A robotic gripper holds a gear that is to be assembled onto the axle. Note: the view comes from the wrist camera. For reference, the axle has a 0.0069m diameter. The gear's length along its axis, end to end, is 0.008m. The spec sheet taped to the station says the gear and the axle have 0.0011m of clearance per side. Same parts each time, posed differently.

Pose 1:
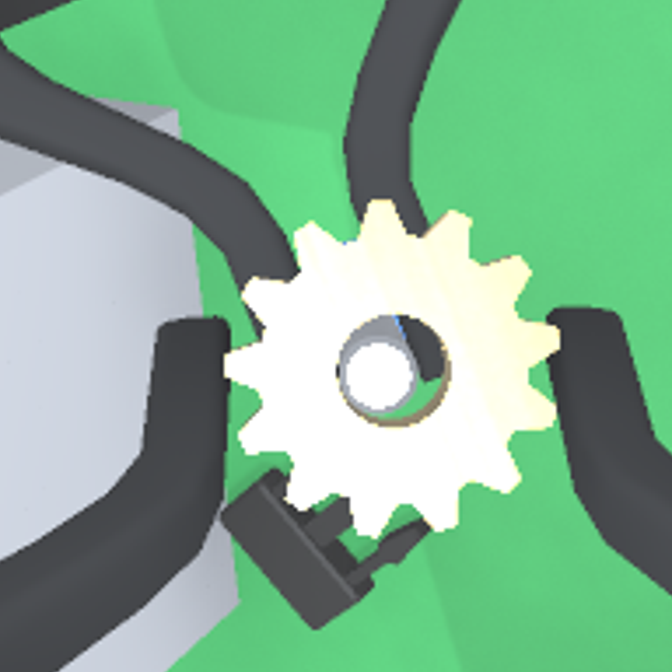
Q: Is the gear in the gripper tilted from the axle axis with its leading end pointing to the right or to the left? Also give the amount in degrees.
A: 0°

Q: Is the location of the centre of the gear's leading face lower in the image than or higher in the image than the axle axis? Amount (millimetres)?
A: higher, 1.4 mm

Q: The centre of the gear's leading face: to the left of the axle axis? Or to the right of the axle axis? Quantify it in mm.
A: right, 0.8 mm

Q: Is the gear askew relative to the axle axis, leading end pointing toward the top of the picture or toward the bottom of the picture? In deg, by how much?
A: down, 3°

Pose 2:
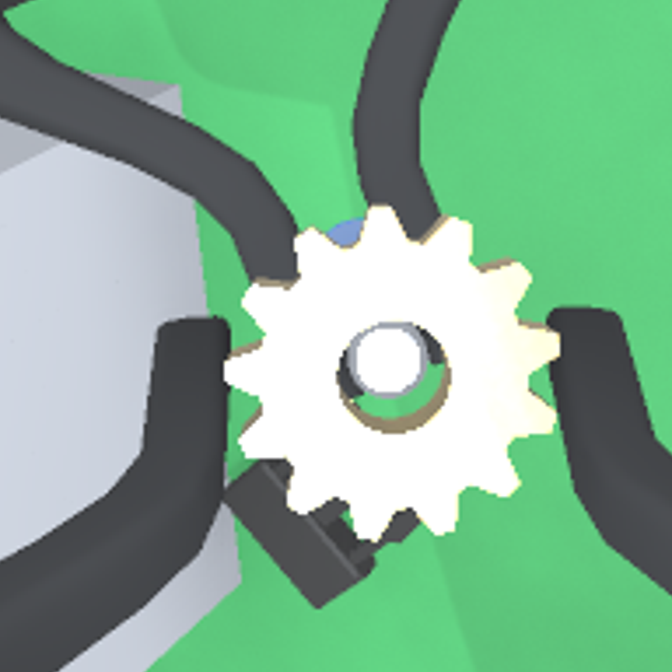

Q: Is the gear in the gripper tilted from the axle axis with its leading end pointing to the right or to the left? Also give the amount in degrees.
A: 0°

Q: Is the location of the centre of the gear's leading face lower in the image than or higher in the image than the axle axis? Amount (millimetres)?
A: 0.0 mm

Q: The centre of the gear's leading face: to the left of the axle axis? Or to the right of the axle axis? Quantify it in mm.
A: 0.0 mm

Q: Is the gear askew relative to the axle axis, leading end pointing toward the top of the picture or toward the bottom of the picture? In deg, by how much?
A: 0°

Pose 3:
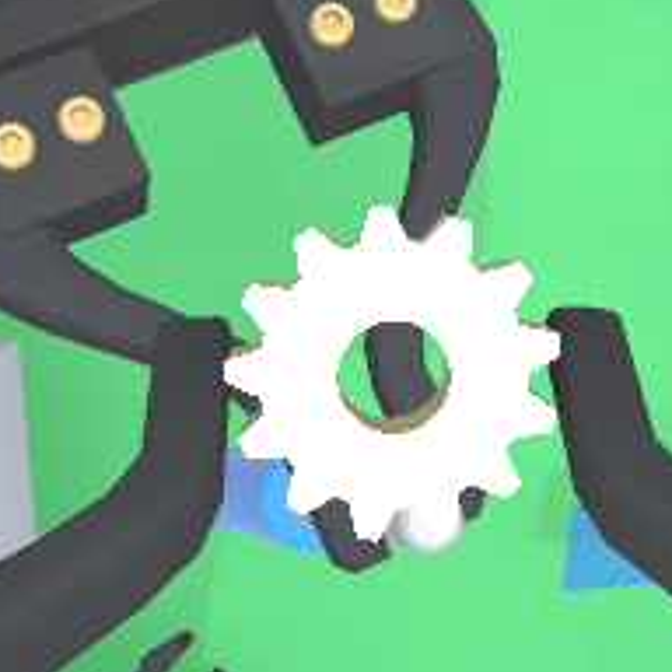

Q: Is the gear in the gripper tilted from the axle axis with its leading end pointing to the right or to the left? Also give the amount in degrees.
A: right, 12°

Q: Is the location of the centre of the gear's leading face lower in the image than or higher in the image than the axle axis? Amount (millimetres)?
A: higher, 14.6 mm

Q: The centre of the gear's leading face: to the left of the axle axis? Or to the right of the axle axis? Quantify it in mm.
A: left, 12.5 mm

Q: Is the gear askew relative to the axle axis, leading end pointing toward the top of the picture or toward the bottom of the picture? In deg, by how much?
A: up, 10°

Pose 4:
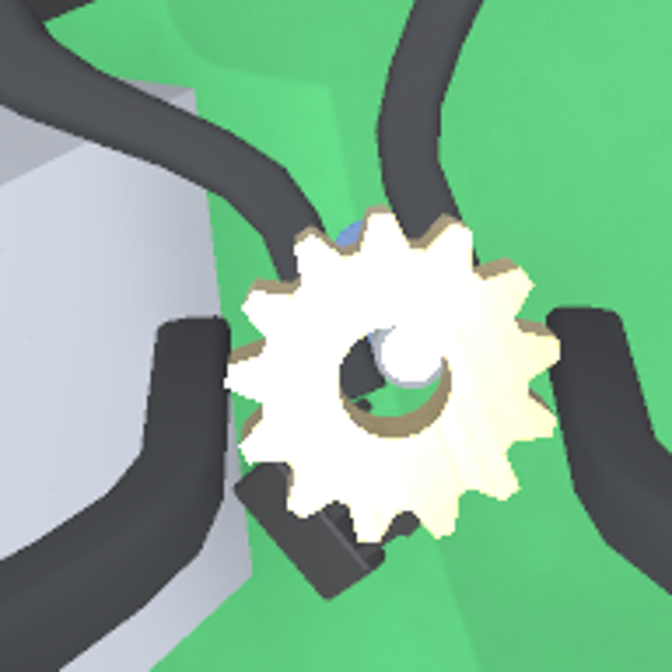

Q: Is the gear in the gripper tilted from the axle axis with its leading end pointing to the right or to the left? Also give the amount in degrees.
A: left, 1°

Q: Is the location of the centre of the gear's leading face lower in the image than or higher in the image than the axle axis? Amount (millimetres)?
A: higher, 0.3 mm

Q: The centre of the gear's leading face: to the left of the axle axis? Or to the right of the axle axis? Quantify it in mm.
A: left, 2.5 mm

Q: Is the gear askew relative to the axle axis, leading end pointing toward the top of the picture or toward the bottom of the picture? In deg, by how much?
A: up, 3°

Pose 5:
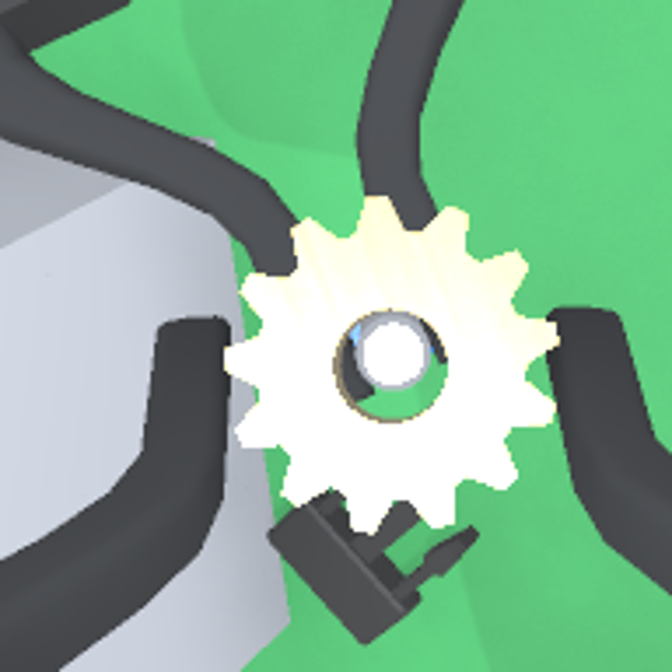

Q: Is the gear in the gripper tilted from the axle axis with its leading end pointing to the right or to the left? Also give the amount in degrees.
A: right, 3°

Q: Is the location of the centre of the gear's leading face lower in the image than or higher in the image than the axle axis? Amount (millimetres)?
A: 0.0 mm

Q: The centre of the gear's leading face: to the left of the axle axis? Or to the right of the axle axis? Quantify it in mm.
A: 0.0 mm

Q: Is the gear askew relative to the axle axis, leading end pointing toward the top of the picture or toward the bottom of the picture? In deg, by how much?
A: down, 4°

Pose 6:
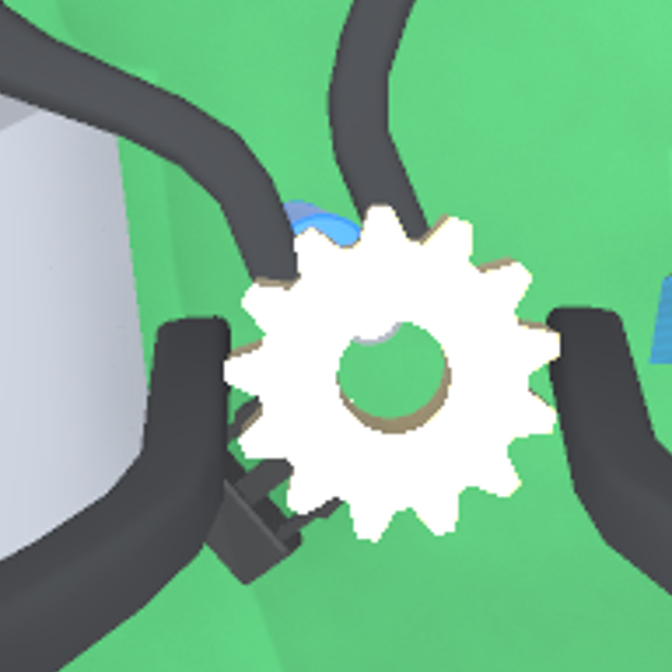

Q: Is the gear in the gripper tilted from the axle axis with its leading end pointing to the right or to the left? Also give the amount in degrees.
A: right, 4°

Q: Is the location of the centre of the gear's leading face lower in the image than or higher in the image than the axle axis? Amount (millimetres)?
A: lower, 3.0 mm

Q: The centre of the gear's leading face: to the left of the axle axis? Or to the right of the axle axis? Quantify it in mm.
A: left, 0.1 mm

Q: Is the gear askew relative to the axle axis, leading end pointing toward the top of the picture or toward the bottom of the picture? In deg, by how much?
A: 0°

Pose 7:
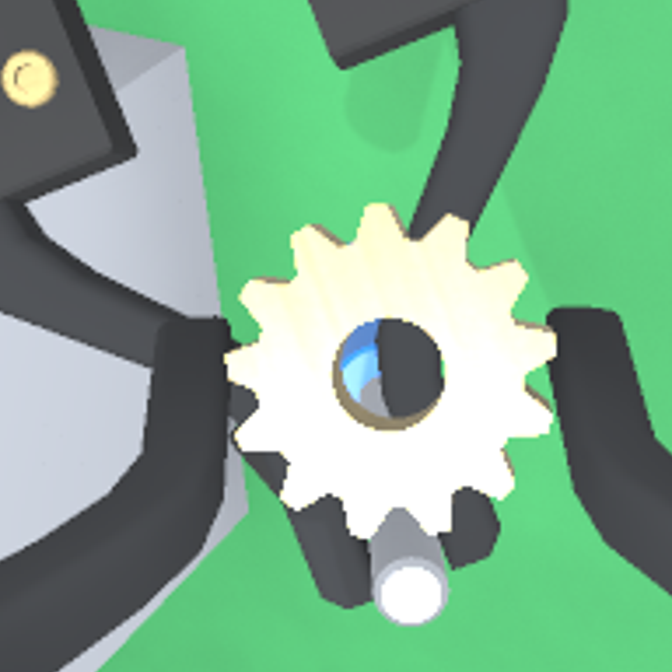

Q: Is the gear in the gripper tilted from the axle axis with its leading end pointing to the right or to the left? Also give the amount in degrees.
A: right, 5°

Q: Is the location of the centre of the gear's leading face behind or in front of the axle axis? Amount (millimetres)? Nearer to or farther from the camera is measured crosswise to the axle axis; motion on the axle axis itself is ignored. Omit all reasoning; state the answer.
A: in front, 22.3 mm

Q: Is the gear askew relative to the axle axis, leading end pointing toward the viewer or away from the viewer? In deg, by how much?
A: away, 11°
